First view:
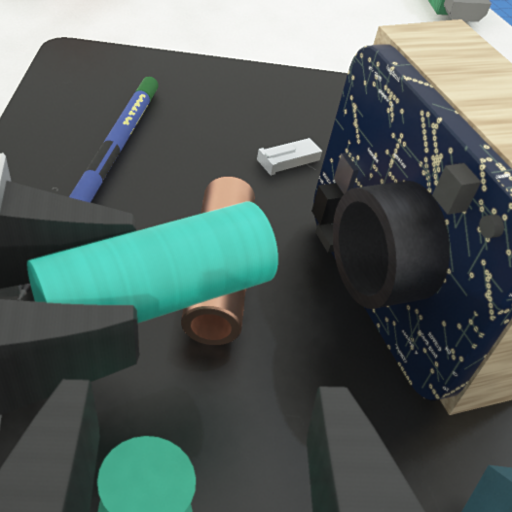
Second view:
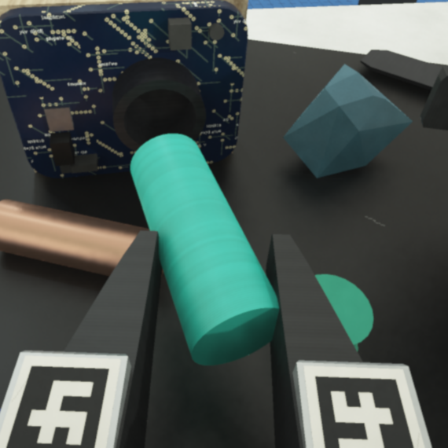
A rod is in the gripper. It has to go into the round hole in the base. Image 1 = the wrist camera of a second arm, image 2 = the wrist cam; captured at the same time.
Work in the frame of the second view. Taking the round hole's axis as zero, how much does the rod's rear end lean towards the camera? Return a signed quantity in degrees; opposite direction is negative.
-1

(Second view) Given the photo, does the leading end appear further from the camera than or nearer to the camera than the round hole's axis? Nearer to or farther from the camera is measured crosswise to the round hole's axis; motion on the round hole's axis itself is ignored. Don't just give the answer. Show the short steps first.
The second view: leading end at (165, 162), round hole at (160, 120)
The first view: leading end at (256, 241), round hole at (361, 248)
Let g be the gap along the axis, d the offset away from the second view's camera, and s the offset to the right in the second view
s ≈ -0.7 mm
In the second view it looks 11.9 mm out along the axis: 0.59 g + 0.81 d = 11.9
In the first view it looks 24.4 mm out along the axis: 0.88 g + 0.33 d - 0.35 s = 24.4
Solving: g = 30.2 mm, d = -7.3 mm
Answer: Nearer

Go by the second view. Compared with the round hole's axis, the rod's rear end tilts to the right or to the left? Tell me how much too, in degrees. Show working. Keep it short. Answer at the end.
Leading end at (165, 162)
50 mm back along its center line: (233, 320)
If it were straight, that would be at (195, 328)
The difference has a component of 39.0 px to the right
At about 5.0 px/mm, that's 39.0 / 5.0 = 7.8 mm
Its rear end leans asin(7.8 / 50) = 9° that way, so its leading end points to the left
Answer: Right, 9°
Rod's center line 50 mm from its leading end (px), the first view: (58, 300)
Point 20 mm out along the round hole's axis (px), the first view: (291, 260)
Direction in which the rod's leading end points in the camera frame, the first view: [0.90, -0.28, 0.33]
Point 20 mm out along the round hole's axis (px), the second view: (167, 157)
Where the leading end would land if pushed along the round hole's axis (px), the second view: (155, 102)
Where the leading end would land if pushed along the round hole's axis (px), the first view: (367, 224)
